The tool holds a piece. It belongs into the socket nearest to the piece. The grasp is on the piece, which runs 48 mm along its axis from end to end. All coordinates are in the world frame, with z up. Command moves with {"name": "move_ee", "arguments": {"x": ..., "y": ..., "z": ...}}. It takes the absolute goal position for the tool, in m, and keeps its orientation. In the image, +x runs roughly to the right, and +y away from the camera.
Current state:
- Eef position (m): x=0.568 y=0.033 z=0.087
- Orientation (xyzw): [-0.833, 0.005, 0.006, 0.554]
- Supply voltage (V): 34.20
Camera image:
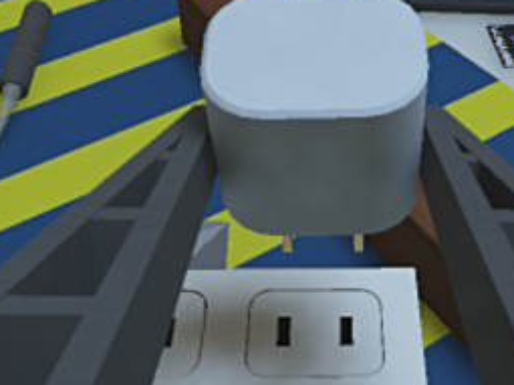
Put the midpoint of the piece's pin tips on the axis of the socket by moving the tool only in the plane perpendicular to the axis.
{"name": "move_ee", "arguments": {"x": 0.566, "y": 0.034, "z": 0.087}}
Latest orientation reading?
[-0.833, 0.005, 0.006, 0.554]
